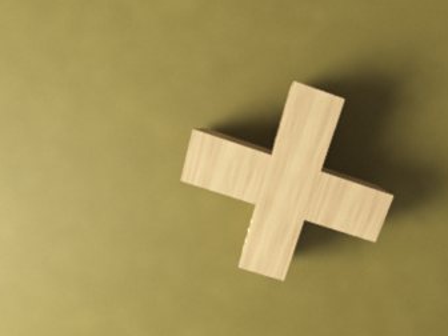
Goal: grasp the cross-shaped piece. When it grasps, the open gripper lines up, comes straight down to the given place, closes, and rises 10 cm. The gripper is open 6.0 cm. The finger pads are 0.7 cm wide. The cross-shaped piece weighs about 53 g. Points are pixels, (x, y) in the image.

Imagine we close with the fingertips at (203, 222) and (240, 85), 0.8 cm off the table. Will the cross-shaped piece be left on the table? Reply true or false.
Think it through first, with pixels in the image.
Way in: clear.
The fingers overlap it by 2.4 cm from their tips.
Width at the pads: 1.9 cm
Once gripped, the pads press on it head-on.
Weight: about 53 g
Center of mass: (287, 183), 3.0 cm horizontally from the middle of where it's gripped
The pads can hold that.
Answer: false
